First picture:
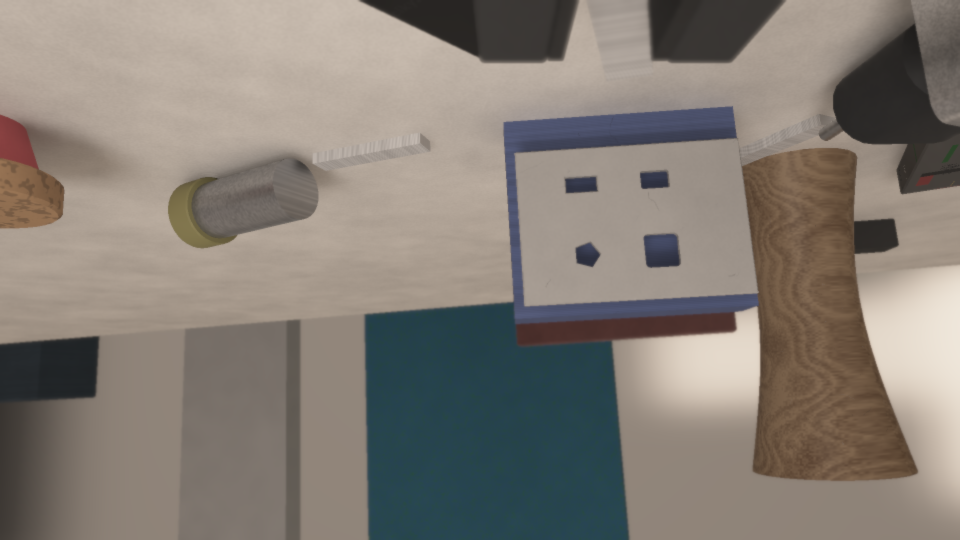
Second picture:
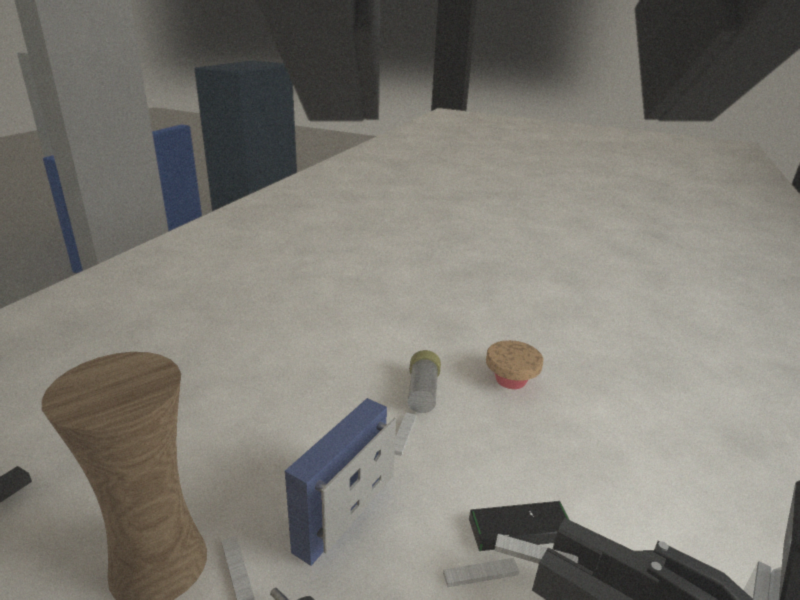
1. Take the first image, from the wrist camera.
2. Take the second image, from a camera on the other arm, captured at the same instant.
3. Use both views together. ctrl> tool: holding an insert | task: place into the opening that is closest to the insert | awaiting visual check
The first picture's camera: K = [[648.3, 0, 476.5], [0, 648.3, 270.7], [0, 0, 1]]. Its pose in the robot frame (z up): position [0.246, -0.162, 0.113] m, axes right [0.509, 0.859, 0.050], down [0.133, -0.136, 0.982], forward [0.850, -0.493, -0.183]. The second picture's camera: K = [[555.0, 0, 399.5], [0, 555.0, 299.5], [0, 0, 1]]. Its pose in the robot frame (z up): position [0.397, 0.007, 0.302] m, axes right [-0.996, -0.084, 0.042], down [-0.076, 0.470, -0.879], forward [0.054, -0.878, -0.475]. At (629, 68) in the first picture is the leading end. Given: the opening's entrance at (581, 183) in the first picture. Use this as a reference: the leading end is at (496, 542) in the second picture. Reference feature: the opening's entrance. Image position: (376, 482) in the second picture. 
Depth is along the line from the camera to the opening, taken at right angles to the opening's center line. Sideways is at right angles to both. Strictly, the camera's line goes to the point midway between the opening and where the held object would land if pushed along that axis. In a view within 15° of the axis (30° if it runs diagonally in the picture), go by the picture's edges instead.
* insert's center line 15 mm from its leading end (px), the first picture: (622, 26)
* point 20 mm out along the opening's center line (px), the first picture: (589, 160)
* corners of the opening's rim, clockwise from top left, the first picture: (565, 177), (596, 175), (597, 190), (566, 192)
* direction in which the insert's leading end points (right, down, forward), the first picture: [0.29, 0.15, 0.94]
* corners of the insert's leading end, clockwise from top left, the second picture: (498, 533), (497, 538), (494, 551), (495, 545)
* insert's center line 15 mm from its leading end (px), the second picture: (525, 550)
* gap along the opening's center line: 75.1 mm
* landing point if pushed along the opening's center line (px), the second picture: (376, 479)
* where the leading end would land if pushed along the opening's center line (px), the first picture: (583, 194)
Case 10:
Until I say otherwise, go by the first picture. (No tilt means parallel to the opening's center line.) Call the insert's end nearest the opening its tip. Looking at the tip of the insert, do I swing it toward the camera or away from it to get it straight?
Toward
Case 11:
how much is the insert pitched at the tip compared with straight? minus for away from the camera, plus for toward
-6°
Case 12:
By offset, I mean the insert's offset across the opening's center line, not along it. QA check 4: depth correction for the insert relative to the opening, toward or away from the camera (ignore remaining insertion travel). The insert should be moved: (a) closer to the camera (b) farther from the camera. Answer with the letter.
b
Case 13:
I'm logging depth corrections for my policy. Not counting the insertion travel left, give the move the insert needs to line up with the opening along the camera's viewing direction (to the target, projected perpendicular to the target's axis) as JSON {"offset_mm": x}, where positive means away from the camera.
{"offset_mm": 2.7}
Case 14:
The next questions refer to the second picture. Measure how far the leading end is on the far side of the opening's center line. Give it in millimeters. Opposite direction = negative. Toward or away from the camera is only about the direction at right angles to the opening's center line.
-2.6
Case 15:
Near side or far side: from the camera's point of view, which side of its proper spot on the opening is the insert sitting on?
Near side
